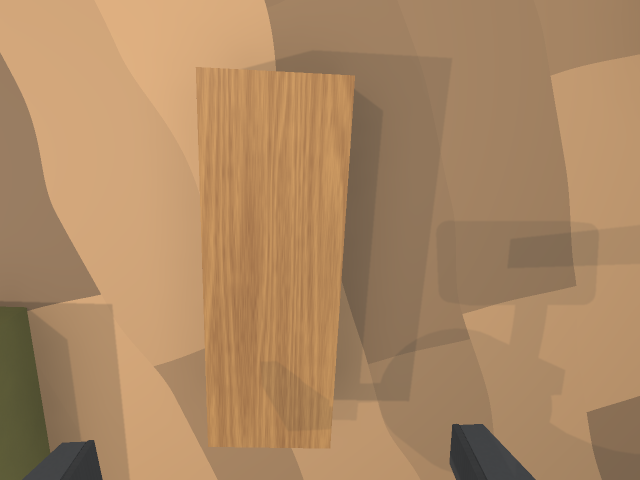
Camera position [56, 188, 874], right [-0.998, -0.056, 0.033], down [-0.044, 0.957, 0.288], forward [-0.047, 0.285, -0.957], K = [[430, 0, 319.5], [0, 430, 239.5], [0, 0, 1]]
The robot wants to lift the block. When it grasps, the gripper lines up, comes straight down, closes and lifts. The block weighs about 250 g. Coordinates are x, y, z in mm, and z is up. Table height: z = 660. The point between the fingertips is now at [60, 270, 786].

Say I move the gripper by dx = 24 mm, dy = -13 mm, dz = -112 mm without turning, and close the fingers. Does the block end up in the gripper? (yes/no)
no
